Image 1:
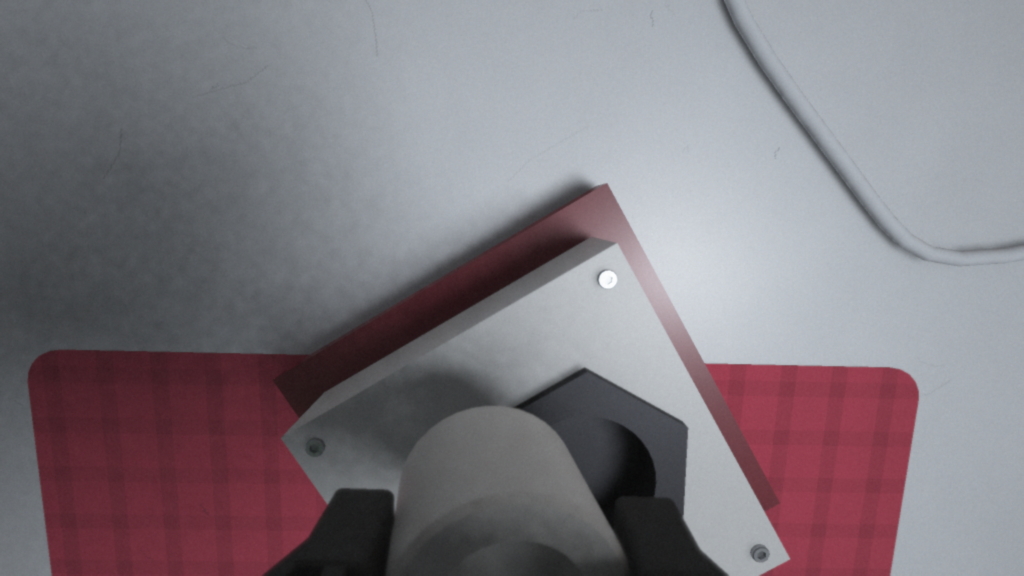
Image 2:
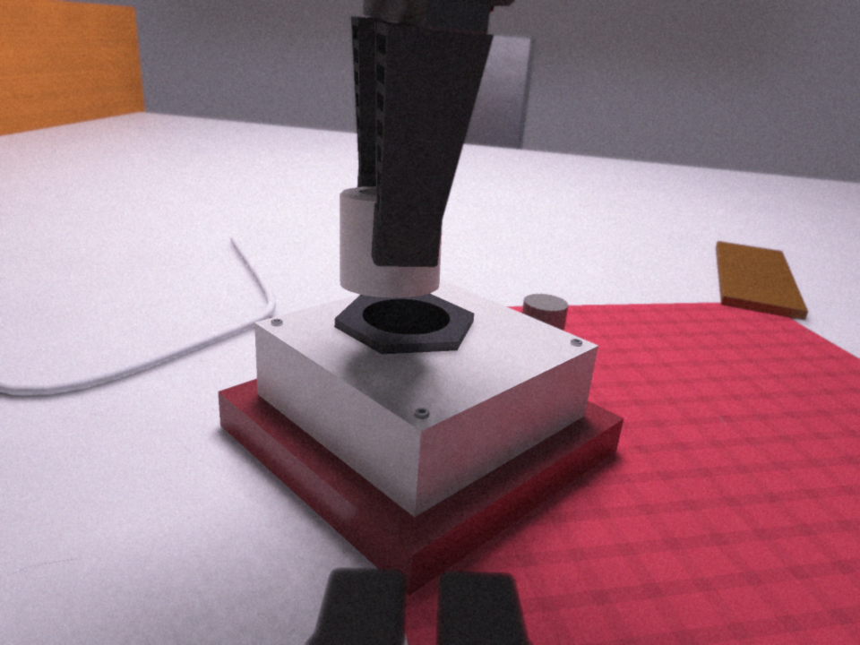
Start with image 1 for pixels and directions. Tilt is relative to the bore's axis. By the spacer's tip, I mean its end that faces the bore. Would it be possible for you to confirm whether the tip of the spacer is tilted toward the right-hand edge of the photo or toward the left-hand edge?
It is tilted toward the left-hand edge.
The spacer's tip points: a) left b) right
a
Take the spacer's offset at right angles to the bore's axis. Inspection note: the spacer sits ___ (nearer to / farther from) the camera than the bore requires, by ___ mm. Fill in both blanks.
Nearer to, 13.9 mm
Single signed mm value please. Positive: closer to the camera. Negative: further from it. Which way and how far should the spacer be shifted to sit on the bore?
-13.9
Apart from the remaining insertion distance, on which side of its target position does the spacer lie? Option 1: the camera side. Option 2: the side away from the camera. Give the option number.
1
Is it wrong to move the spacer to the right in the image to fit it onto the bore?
No
